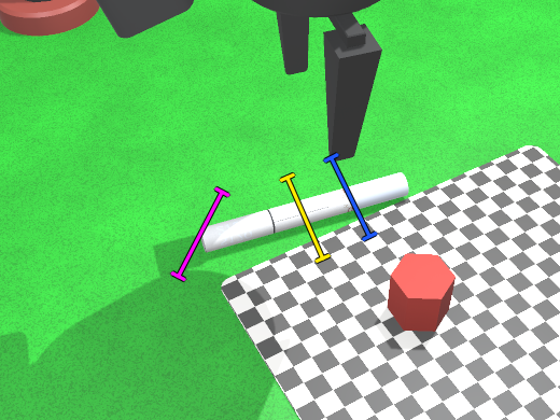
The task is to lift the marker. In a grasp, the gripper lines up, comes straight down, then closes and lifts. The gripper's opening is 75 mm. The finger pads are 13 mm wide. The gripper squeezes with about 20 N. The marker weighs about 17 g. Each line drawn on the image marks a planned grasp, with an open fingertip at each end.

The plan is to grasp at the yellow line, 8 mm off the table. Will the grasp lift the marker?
Yes
